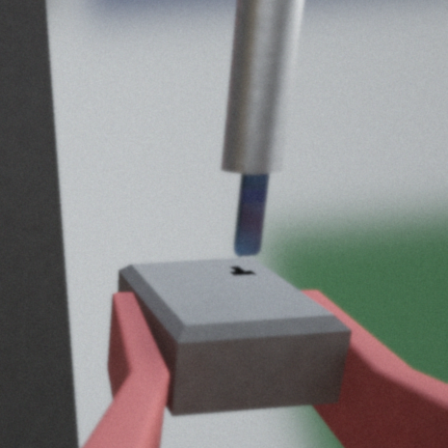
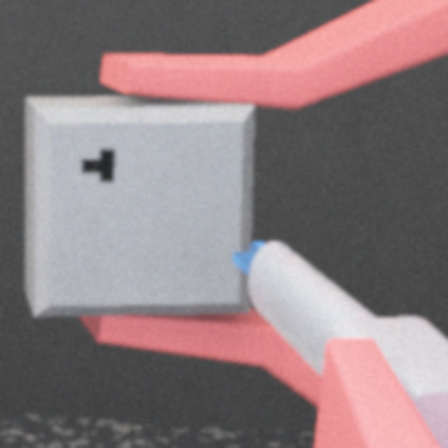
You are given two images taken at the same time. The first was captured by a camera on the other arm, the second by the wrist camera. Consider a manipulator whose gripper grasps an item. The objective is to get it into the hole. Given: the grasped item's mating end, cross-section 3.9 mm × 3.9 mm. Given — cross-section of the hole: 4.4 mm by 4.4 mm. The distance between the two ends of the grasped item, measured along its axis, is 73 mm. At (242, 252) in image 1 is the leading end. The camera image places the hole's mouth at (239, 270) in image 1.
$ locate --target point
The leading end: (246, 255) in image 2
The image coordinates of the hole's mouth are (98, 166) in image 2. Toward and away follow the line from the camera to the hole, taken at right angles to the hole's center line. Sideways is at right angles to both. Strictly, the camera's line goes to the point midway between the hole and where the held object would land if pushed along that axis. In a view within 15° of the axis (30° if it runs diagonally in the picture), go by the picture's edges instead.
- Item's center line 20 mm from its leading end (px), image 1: (255, 131)
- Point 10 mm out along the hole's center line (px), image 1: (244, 223)
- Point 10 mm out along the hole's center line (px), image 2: (108, 177)
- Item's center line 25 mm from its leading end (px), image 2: (298, 302)
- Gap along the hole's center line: 11.4 mm
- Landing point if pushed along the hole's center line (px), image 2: (227, 237)
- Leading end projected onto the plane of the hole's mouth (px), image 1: (235, 315)
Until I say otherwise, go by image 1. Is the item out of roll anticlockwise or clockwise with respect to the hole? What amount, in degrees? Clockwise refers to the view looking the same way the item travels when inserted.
0°
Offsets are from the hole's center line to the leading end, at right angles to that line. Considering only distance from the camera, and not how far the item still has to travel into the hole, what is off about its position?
It is too close to the camera
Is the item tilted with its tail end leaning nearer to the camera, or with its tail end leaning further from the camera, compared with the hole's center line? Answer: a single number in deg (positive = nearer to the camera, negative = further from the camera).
0
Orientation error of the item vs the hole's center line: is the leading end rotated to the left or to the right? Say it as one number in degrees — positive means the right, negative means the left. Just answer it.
0
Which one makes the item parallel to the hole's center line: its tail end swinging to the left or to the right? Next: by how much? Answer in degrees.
0°
